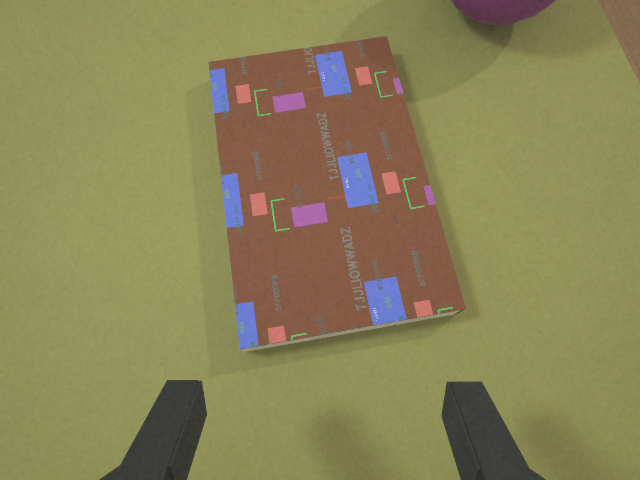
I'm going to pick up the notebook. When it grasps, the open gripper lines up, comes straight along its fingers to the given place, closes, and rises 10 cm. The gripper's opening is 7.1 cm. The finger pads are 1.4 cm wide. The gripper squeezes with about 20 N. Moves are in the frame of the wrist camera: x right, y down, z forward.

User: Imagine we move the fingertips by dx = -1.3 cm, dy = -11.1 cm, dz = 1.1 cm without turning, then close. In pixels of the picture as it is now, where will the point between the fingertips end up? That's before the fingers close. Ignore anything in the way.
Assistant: (284, 40)

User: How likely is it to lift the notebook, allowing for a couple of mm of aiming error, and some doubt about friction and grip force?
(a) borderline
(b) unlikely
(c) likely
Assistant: b

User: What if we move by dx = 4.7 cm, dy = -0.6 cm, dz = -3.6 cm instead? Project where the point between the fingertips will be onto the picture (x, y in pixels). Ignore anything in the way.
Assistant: (541, 432)
